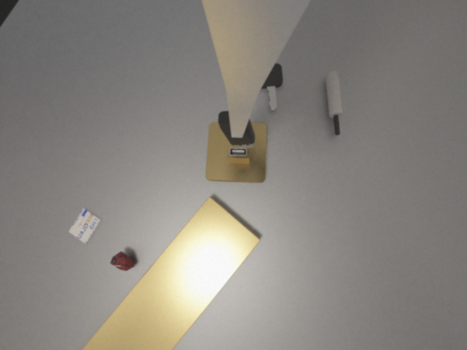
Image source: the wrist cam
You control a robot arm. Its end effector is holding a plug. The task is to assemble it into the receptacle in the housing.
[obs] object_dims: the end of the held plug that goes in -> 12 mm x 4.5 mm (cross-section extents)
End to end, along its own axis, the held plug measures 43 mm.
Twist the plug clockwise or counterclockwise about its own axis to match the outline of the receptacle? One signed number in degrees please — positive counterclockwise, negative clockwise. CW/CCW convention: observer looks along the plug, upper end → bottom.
-2
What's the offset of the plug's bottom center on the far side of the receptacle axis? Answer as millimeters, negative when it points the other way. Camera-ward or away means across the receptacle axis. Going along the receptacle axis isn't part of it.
0.9
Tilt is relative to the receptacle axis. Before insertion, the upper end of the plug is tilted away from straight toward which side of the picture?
Left
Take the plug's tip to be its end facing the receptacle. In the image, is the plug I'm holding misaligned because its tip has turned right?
Yes
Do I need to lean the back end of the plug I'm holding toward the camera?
Yes.
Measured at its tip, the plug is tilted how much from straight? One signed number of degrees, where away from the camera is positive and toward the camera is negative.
-7°
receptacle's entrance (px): (238, 151)
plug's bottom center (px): (245, 145)
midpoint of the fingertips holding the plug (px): (237, 123)
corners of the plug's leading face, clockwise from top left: (237, 143), (253, 142), (253, 147), (237, 148)
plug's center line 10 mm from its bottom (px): (243, 140)
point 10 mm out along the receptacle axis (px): (237, 148)
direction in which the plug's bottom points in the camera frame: [0.26, 0.26, 0.93]
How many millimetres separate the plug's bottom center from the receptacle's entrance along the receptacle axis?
Hard to tell from this far: probably 2 to 20 mm. A closer look would help.
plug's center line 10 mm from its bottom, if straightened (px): (245, 141)
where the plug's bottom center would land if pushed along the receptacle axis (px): (246, 149)
